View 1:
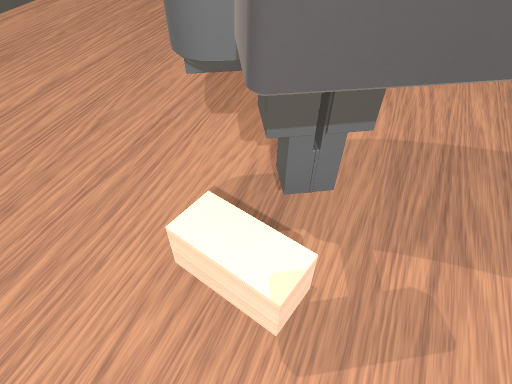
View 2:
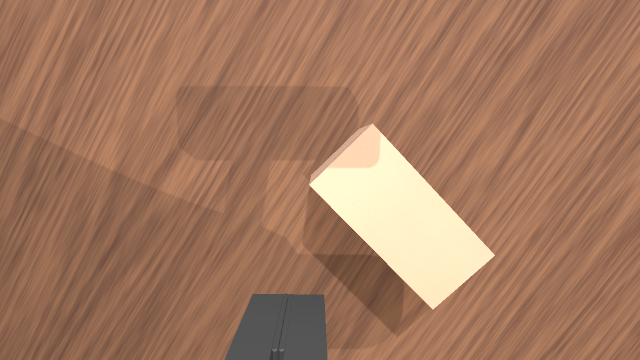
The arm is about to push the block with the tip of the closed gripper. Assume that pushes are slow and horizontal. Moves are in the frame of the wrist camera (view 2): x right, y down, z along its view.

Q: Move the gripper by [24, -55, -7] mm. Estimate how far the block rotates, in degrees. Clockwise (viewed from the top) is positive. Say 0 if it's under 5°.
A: 40

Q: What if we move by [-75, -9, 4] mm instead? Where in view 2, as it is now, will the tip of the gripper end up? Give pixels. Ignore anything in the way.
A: [105, 292]
